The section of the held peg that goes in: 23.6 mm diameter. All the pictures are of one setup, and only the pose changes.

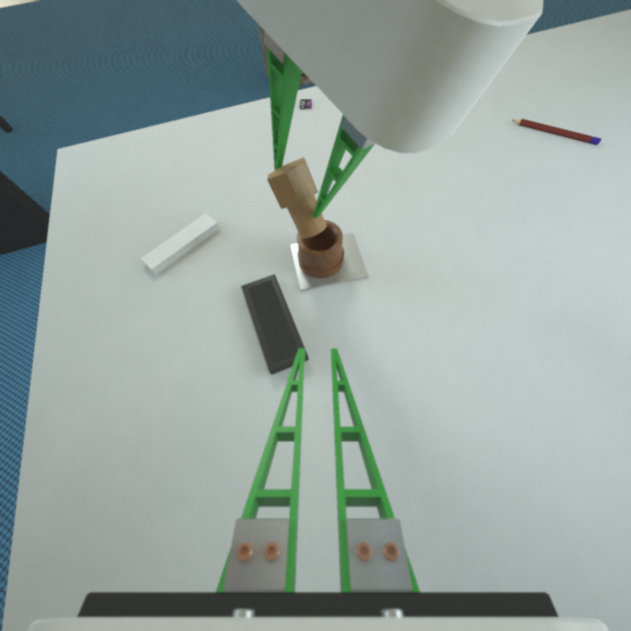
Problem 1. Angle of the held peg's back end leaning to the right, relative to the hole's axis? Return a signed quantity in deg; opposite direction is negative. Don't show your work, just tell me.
-18.4
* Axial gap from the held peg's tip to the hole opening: 12.5 mm

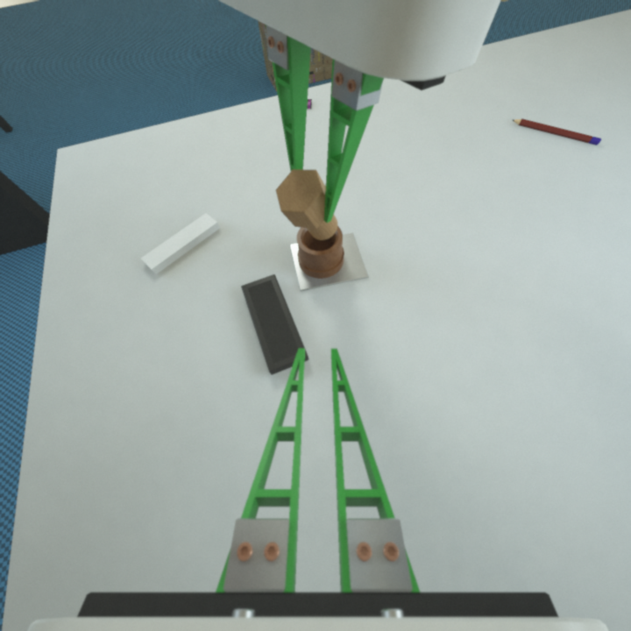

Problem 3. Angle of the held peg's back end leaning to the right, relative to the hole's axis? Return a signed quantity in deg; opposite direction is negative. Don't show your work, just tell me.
-18.1
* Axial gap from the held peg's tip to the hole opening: 16.5 mm

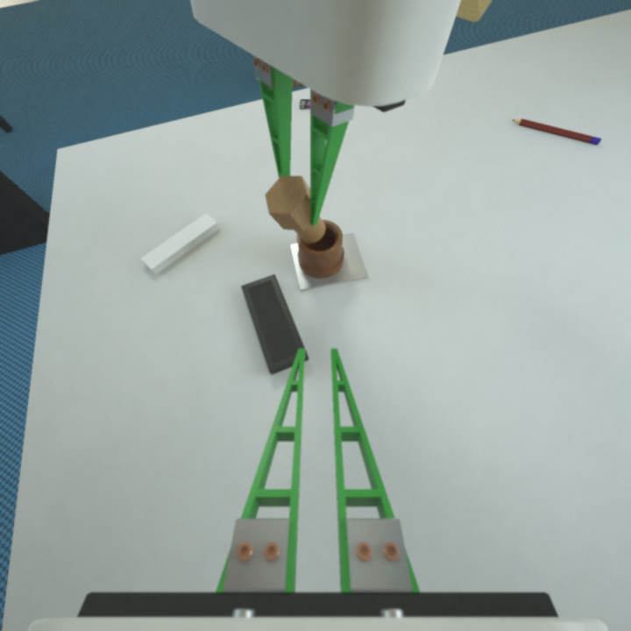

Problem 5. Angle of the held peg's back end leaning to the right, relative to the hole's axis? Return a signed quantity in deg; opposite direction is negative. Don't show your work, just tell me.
-19.2
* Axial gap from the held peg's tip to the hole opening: 4.5 mm
